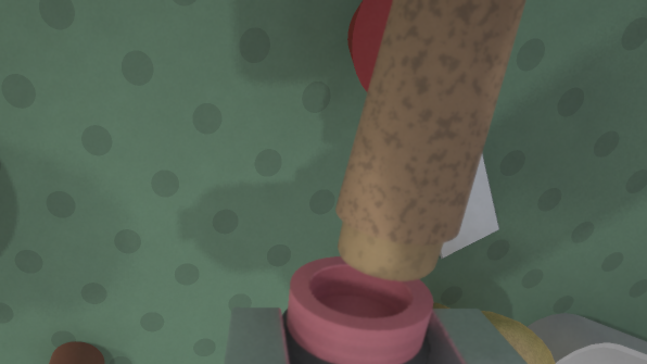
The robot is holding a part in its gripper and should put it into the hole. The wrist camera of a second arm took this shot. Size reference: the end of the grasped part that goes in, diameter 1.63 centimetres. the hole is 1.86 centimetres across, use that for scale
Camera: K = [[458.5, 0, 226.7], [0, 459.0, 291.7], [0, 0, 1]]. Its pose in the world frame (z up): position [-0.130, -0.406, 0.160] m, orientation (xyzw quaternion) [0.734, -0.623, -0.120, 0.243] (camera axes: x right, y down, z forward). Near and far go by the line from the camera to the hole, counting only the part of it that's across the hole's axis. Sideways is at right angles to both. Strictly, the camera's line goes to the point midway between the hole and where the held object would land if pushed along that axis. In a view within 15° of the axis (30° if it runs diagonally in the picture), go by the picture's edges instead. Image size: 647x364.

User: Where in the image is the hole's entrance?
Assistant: (359, 288)
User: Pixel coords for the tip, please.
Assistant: (384, 256)
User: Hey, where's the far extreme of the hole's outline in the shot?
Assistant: (364, 266)
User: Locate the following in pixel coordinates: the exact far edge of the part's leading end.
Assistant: (387, 238)
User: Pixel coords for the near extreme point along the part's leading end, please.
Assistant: (381, 278)
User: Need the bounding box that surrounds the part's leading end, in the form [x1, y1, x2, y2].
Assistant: [339, 236, 431, 280]
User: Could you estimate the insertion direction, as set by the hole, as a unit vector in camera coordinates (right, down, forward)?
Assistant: [0.00, 0.84, 0.54]
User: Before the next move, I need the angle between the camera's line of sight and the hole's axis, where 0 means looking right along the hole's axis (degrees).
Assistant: 60
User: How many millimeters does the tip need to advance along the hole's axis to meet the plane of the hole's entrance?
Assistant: 8.7 mm
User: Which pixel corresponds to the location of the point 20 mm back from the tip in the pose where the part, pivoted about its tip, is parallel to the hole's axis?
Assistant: (409, 137)
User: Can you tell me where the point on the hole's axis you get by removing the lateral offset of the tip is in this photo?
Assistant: (367, 247)
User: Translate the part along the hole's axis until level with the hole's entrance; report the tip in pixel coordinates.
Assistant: (375, 299)
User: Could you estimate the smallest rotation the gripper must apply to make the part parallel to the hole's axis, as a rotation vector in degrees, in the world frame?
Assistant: [0, 1, 3]
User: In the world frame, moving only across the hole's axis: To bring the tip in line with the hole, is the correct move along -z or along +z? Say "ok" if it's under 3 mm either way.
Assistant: -z
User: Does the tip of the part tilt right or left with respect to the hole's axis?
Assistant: Left
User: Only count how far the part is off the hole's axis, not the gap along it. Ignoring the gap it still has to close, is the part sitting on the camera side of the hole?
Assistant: Yes
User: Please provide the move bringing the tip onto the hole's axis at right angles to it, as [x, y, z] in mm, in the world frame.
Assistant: [-0.2, 1.6, -3.8]
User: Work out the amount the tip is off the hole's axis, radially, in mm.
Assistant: 4.1
